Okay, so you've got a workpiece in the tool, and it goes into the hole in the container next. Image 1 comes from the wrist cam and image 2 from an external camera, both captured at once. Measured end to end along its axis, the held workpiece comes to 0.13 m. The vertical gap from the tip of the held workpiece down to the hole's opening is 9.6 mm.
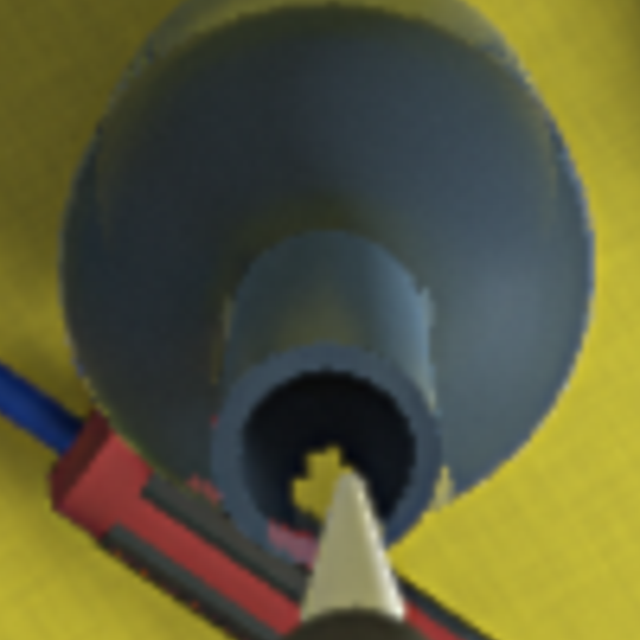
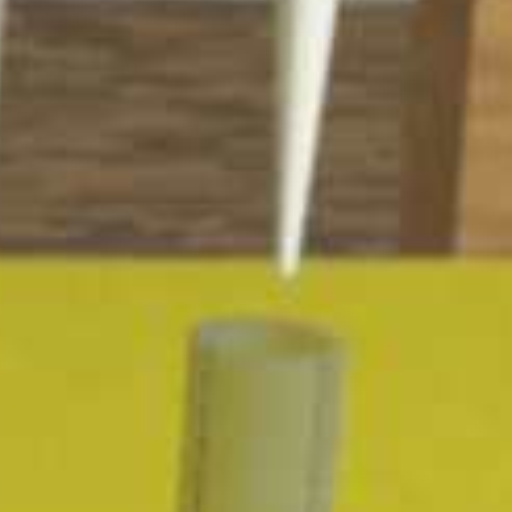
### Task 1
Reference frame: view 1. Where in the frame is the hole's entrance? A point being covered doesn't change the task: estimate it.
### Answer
(327, 455)

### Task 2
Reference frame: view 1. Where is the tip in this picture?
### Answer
(348, 485)

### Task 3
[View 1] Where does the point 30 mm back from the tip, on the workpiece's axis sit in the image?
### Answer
(351, 593)

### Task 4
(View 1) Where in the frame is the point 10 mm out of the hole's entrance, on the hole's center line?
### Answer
(327, 486)

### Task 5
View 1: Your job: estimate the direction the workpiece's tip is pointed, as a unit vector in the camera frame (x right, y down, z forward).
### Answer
[-0.02, -0.19, 0.98]

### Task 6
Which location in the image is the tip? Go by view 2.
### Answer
(285, 270)

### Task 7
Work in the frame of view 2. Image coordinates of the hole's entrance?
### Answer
(266, 338)

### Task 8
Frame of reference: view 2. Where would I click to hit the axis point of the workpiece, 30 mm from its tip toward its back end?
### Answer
(301, 44)

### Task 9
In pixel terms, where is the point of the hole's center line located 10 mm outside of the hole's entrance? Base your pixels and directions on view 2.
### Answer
(272, 264)

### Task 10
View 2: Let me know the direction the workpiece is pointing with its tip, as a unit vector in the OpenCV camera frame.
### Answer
[-0.04, 0.96, 0.28]

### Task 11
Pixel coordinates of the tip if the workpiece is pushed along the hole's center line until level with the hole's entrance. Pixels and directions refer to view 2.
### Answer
(279, 340)

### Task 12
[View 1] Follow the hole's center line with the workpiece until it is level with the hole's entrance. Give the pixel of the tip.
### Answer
(347, 456)
